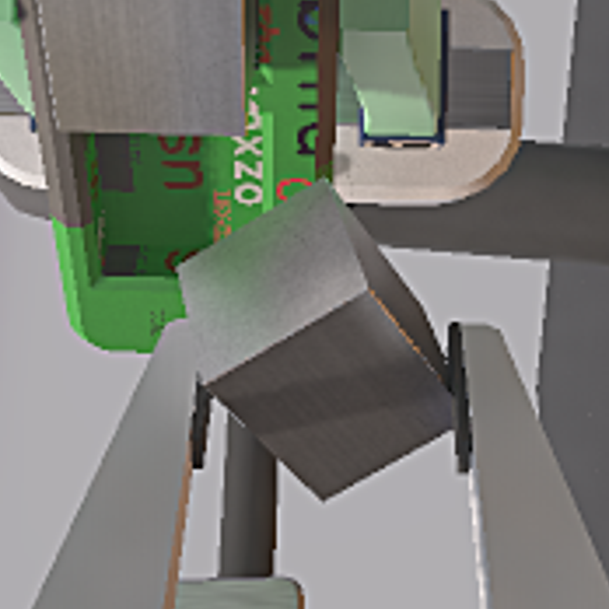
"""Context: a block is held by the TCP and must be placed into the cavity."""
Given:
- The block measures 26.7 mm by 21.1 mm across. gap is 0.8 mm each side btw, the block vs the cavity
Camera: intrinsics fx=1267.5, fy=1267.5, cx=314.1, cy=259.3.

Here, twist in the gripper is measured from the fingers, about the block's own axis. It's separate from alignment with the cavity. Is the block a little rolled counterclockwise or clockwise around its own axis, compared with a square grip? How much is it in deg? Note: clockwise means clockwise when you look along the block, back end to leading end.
counterclockwise, 30 deg

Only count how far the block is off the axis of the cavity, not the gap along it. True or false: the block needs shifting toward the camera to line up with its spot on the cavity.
True

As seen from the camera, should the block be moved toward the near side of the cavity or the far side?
near

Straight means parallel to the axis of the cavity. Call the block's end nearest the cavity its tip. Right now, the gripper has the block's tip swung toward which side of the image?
Left

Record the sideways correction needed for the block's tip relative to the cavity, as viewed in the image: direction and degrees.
Right, 14°

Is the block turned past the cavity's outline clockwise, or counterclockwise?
counterclockwise

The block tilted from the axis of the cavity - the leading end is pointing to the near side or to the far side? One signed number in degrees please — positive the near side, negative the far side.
-5

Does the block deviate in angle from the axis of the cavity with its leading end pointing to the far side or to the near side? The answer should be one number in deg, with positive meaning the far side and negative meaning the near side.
5

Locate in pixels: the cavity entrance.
(175, 206)

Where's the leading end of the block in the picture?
(304, 287)

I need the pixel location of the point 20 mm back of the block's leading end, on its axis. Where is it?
(342, 398)

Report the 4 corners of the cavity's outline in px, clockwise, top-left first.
(76, 116), (260, 121), (263, 287), (99, 282)

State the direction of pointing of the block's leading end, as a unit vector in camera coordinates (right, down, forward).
[-0.22, -0.62, 0.75]

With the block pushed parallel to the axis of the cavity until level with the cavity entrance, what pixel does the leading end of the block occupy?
(307, 229)
